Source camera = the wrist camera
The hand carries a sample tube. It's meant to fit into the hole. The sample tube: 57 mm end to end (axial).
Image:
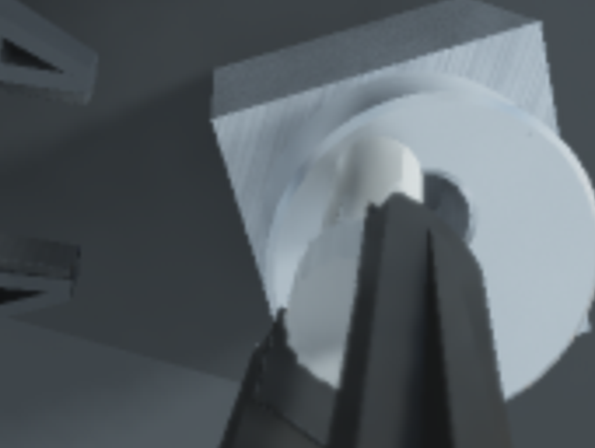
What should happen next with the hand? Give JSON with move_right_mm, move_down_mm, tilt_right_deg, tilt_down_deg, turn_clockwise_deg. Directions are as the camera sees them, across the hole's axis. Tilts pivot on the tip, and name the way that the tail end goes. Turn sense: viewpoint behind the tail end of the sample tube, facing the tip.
{"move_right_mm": 9.5, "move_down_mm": 8.5, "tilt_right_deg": 10, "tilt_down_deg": -6, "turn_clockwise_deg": 0}
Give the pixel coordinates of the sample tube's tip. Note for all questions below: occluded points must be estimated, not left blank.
[377, 178]
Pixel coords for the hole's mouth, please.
[426, 221]
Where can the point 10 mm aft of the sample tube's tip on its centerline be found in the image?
[375, 198]
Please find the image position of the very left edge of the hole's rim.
[382, 222]
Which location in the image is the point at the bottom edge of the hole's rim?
[425, 265]
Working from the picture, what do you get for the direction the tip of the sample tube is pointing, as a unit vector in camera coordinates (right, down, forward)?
[0.08, -0.54, 0.84]
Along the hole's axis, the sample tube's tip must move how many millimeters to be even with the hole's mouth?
4 mm
